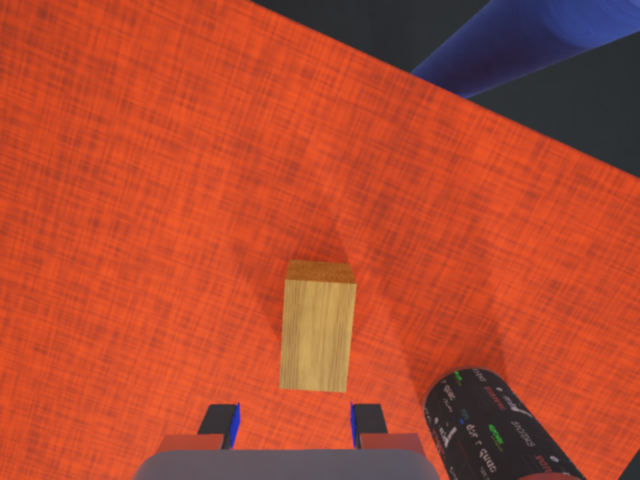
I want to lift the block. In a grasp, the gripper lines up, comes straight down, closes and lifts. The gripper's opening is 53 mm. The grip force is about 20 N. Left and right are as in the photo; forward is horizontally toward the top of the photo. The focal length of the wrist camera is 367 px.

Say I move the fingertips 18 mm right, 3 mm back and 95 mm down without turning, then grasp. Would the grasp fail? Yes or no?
Yes

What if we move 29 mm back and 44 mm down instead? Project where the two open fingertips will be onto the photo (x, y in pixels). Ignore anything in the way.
(257, 403) and (343, 402)

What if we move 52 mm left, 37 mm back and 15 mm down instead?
(152, 454) and (250, 453)

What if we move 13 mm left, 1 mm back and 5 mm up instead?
(210, 420) and (323, 420)

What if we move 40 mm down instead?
(254, 364) and (344, 364)

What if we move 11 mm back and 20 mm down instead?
(248, 403) and (346, 403)

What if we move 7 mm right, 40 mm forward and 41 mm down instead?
(264, 300) and (357, 300)

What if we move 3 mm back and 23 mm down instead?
(249, 387) and (346, 386)

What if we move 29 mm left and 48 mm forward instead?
(170, 318) and (288, 318)
